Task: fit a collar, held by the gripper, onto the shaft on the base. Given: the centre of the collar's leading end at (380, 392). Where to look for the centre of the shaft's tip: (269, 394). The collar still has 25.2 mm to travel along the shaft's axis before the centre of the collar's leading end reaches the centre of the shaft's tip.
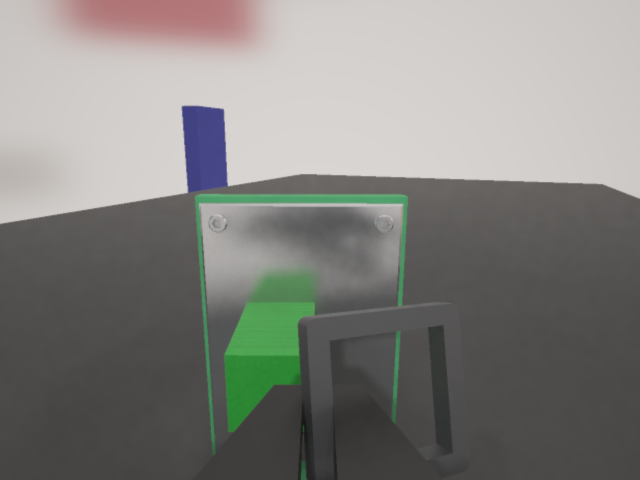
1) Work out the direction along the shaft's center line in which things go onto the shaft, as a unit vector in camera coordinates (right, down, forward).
[0.00, -0.24, 0.97]

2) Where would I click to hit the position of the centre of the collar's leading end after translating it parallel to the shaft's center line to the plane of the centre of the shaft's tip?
(364, 327)

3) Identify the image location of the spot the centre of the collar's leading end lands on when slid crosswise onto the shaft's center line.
(253, 478)

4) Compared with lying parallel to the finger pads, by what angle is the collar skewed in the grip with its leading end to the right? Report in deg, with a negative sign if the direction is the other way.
-22.6

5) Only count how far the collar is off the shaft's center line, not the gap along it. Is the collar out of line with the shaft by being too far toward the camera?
Yes

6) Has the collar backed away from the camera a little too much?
No

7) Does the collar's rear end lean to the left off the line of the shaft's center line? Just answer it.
no

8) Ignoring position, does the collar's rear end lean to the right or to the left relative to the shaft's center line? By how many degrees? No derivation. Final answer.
right, 22.5°

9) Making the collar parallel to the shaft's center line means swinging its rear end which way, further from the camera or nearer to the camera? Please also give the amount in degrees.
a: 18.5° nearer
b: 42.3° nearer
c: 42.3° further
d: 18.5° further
d

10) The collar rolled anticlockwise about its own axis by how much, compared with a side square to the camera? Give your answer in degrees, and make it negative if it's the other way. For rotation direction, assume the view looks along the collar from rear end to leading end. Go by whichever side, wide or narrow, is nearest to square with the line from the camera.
31.0
